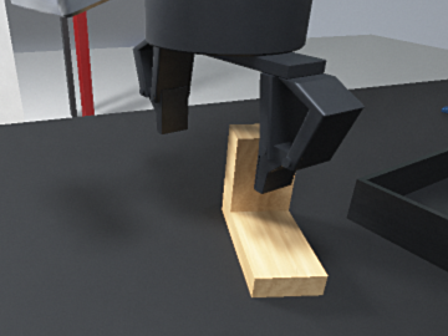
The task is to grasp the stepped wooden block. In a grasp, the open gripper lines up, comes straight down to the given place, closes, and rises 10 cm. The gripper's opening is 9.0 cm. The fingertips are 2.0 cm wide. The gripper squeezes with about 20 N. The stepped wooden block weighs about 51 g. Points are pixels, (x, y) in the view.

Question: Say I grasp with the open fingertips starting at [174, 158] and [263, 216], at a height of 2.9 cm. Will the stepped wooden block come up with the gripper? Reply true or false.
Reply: false
